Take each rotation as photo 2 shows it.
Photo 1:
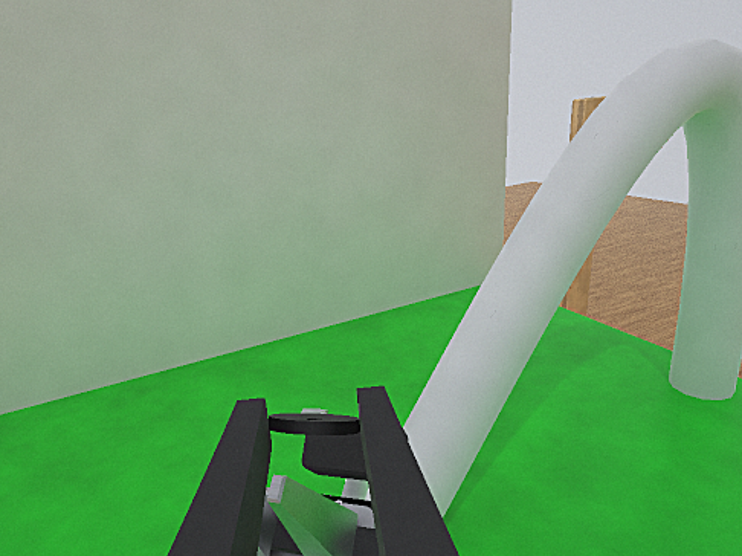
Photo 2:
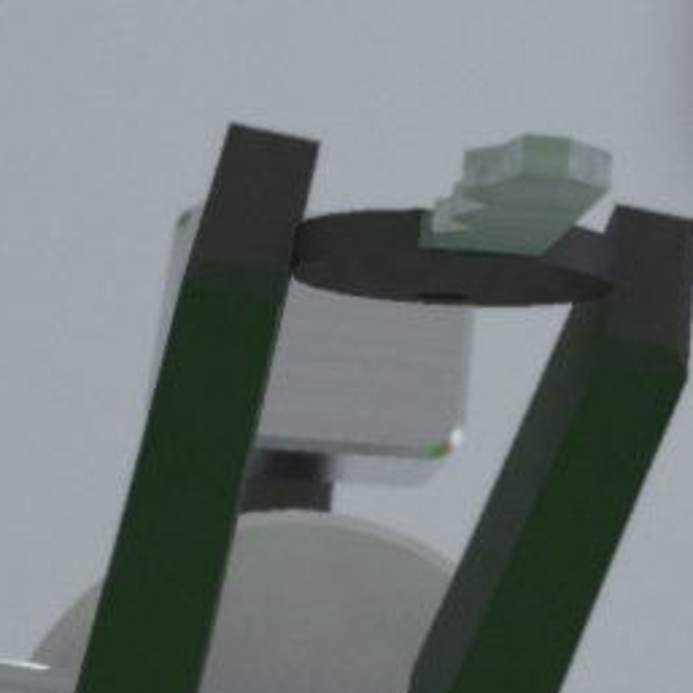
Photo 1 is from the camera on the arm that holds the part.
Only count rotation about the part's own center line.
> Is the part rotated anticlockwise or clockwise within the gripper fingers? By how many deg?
8 degrees anticlockwise
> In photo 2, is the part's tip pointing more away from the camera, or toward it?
Toward
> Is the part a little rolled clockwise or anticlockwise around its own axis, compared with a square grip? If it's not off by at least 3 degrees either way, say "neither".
Anticlockwise
